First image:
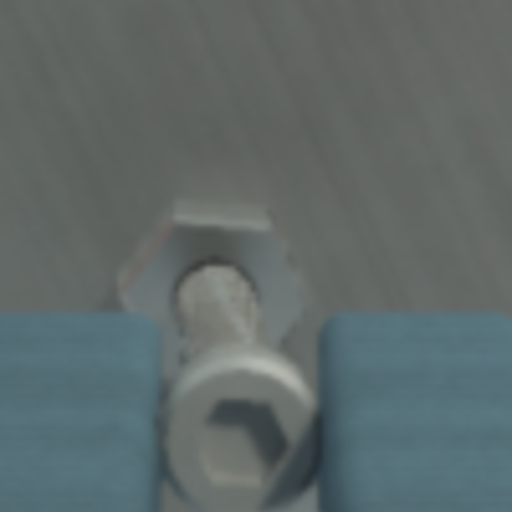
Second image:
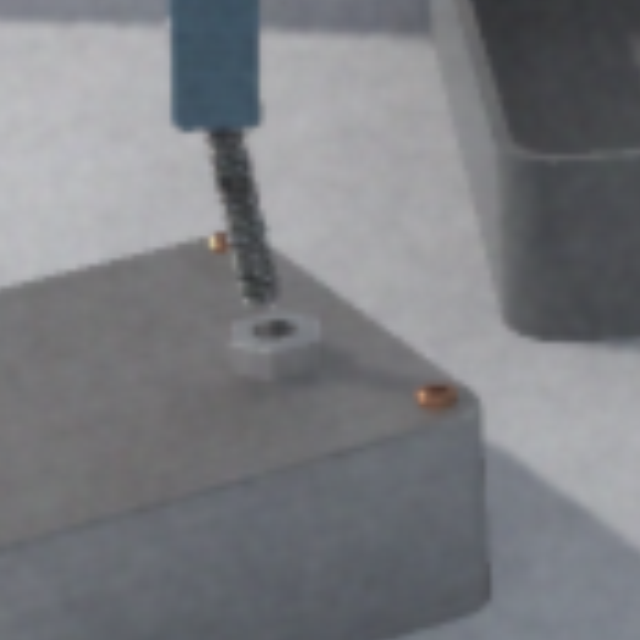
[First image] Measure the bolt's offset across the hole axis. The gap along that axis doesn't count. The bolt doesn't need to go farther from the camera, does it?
Yes, it does.
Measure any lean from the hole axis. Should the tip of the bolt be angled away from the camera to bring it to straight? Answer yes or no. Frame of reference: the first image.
no
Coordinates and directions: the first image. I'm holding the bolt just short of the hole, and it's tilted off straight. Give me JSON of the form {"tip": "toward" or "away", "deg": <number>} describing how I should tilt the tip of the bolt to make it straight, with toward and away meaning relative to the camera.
{"tip": "toward", "deg": 8}
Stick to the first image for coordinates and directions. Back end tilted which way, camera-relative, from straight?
Toward the camera.
